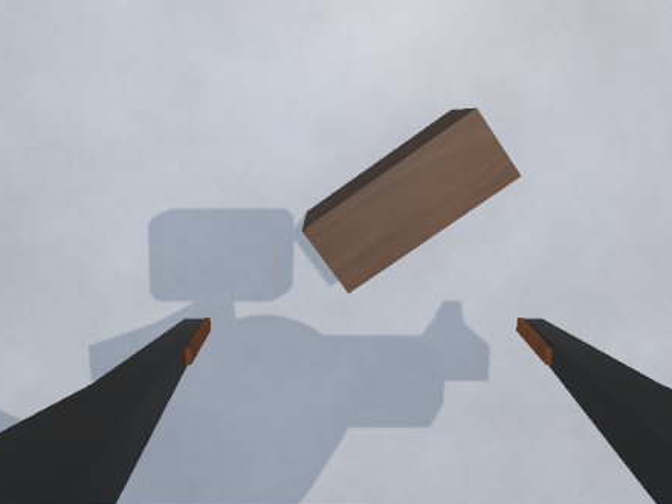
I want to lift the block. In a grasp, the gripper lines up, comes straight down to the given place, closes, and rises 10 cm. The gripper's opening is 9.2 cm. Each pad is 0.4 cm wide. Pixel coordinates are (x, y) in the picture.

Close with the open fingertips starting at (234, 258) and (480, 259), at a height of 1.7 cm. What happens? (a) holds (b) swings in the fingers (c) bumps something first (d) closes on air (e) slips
e
